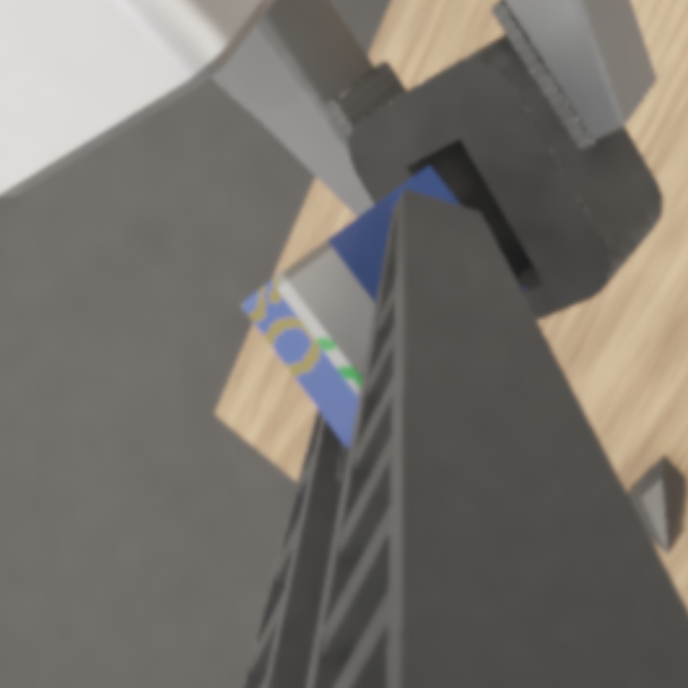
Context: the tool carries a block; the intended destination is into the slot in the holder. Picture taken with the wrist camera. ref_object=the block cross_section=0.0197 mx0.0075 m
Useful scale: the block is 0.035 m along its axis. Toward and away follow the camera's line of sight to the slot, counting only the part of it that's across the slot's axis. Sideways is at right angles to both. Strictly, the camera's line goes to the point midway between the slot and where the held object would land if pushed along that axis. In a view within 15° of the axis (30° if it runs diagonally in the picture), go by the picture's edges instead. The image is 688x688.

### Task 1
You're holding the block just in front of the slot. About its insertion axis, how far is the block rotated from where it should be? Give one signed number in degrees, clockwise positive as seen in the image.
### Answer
-9°
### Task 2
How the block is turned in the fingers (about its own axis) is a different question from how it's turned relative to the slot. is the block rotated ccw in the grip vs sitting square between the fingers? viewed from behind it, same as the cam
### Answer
no
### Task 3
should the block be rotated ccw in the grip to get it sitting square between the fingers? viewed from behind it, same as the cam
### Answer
yes
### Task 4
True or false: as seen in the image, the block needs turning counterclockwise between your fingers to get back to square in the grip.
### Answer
True
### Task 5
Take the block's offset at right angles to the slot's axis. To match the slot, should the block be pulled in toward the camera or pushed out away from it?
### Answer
Pushed out
